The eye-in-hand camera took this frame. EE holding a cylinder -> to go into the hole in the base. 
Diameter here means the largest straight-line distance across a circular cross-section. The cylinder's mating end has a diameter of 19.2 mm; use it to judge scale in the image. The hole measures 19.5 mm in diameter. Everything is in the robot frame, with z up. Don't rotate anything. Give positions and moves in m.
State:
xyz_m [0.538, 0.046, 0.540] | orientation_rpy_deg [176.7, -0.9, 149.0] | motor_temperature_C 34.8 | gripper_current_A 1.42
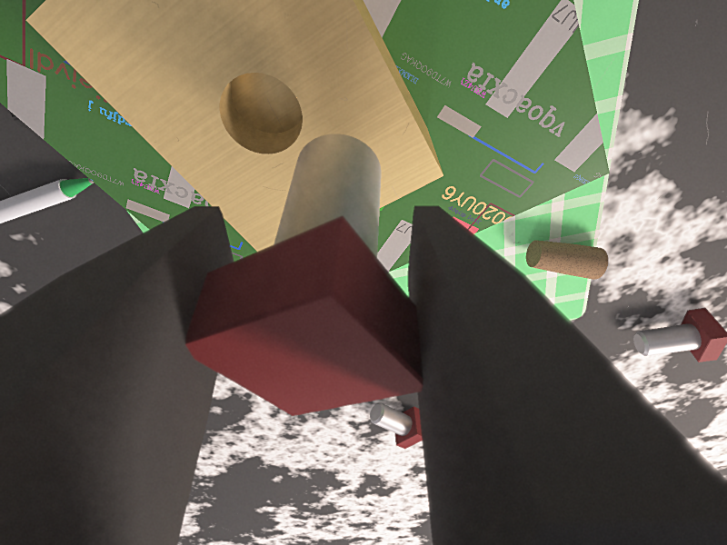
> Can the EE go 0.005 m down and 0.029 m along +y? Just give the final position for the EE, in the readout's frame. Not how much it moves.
[0.538, 0.075, 0.535]
